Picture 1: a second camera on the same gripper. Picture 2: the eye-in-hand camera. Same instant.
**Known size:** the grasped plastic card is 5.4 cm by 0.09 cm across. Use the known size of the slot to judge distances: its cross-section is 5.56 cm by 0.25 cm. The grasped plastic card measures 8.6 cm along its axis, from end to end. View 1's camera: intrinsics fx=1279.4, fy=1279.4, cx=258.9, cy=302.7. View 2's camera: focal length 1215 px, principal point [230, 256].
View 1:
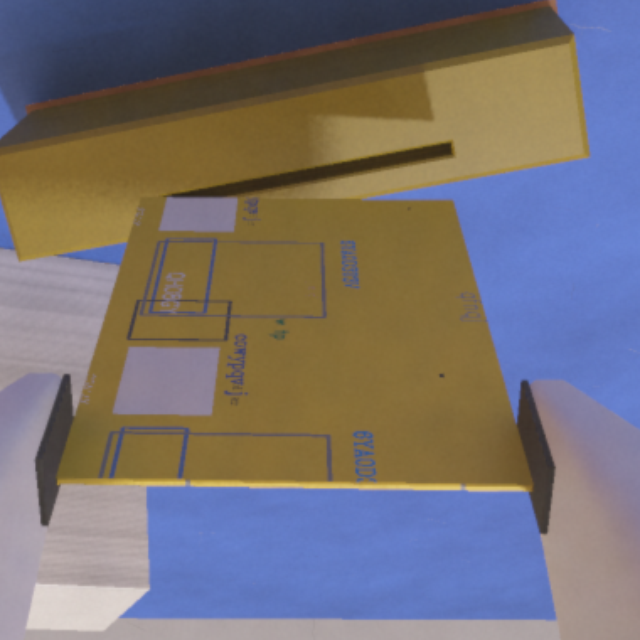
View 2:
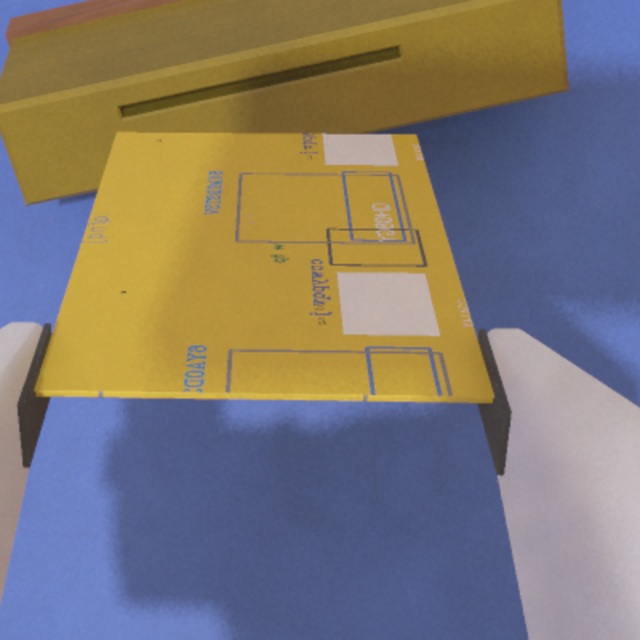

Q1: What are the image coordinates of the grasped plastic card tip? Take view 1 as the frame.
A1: [296, 200]

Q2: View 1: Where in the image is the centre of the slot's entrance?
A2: [304, 176]

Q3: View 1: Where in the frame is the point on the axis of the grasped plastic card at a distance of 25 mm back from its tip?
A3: [295, 260]

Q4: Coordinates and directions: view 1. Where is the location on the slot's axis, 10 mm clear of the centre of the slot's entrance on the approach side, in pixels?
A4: [301, 191]

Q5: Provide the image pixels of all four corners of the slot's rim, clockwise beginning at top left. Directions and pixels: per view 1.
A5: [161, 196], [450, 142], [453, 155], [164, 209]

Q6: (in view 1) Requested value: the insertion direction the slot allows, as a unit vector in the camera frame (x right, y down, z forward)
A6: [0.09, -0.36, 0.93]

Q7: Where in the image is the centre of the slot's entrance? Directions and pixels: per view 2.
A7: [259, 83]

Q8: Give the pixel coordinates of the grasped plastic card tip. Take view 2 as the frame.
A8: [266, 135]

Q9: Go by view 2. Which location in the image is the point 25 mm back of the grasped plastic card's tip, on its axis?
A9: [265, 190]

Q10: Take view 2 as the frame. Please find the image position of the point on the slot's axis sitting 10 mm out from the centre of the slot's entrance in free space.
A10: [261, 105]

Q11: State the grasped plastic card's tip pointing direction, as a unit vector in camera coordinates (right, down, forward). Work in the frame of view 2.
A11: [0.03, -0.45, 0.89]

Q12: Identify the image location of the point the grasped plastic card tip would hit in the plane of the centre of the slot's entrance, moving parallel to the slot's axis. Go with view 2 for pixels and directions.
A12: [260, 89]

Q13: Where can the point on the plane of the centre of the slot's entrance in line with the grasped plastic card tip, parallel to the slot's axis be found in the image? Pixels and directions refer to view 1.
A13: [303, 170]

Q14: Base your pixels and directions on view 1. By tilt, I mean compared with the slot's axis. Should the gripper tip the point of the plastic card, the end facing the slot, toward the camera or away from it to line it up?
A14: Away from it

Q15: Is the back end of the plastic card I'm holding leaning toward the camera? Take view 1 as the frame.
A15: No.

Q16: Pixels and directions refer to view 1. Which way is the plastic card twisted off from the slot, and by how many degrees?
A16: Clockwise, 12°

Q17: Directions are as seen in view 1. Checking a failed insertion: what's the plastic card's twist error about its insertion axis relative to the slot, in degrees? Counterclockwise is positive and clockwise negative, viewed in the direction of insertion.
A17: -12°

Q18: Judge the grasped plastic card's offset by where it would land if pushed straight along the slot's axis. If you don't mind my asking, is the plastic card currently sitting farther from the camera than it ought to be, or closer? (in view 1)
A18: closer

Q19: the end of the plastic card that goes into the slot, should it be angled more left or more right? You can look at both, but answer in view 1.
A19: right

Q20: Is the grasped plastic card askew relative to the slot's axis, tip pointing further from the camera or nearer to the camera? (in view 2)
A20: further

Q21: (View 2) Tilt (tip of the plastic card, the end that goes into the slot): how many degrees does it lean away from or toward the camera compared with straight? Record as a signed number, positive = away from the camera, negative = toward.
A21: 6°
